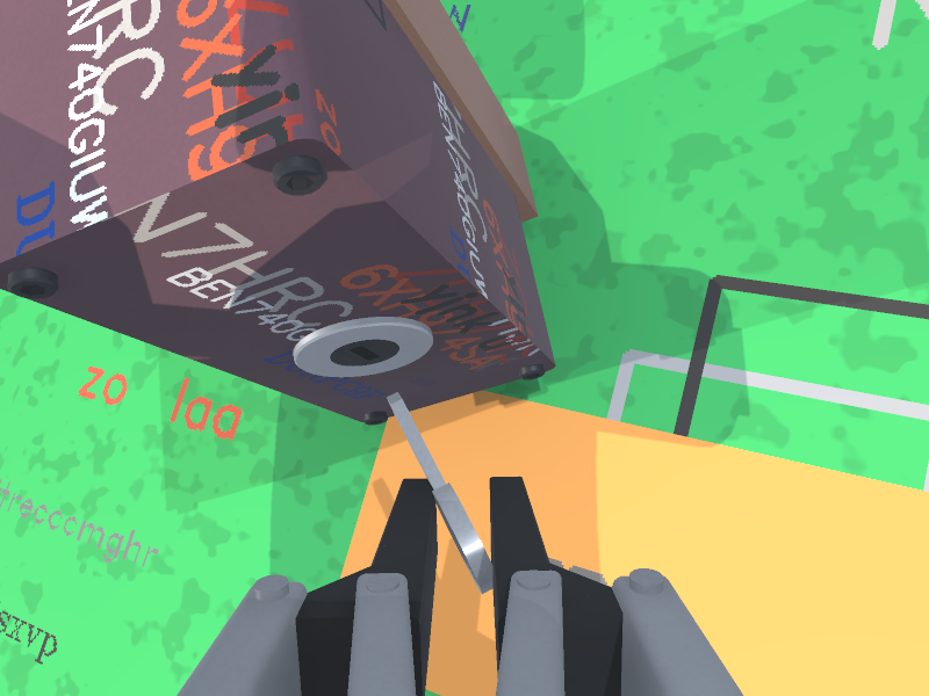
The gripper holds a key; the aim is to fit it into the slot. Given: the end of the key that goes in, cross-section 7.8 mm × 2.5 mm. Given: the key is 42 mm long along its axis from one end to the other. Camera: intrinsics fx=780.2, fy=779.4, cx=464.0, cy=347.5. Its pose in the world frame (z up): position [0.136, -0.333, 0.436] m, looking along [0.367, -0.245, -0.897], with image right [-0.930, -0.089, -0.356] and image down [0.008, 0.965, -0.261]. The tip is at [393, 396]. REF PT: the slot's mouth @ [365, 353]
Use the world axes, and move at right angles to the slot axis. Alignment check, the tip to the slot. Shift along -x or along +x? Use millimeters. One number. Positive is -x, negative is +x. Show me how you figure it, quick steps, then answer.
Move right ≈ -4.1 mm, along [-0.87, -0.26, -0.41]
Move farther from the camera ≈ -4.4 mm, along [0.39, 0.12, -0.91]
x: -4.1 × -0.87 + -4.4 × 0.39 = 1.9 mm
Answer: -1.9
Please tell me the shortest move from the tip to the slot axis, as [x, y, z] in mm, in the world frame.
[1.9, 0.6, 5.7]
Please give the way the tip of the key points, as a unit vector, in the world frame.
[0.57, -0.82, 0.00]
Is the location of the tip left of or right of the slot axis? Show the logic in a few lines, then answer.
Tip at [393, 396], slot at [365, 353]
Gap along the axis ≈ 8.4 mm
Pushed straight in, it lands at [386, 357]
Its miss has a component of 20.7 px right
Scale that way ≈ 5.02 px/mm
Offset = 20.7 / 5.02 = 4.1 mm
Answer: right
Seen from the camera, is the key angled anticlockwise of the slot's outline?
No
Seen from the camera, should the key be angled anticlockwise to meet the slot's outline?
Yes
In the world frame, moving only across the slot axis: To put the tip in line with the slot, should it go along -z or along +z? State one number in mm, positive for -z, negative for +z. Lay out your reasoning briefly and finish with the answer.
Move right ≈ -4.1 mm, along [-0.87, -0.26, -0.41]
Move farther from the camera ≈ -4.4 mm, along [0.39, 0.12, -0.91]
z: -4.1 × -0.41 + -4.4 × -0.91 = 5.7 mm
Answer: -5.7
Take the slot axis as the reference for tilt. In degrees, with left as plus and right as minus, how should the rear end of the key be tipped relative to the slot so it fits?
+16°
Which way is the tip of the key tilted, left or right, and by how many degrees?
Left, 16 degrees
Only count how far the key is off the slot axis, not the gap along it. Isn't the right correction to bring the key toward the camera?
Yes
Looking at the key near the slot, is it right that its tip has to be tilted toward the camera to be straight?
Yes
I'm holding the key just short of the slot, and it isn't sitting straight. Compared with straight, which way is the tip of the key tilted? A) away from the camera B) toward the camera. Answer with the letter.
A
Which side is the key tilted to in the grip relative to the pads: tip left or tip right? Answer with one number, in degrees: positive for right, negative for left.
-26
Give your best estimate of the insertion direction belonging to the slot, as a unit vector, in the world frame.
[0.29, -0.96, 0.00]
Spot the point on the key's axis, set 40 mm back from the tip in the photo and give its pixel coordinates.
[485, 579]
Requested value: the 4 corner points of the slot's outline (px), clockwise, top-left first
[348, 349], [361, 345], [380, 356], [368, 360]
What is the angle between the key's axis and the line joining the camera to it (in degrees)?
66 deg
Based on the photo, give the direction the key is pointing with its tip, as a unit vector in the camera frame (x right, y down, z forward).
[-0.45, -0.79, 0.41]
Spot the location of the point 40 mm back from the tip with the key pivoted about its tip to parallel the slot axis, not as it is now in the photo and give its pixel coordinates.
[426, 603]
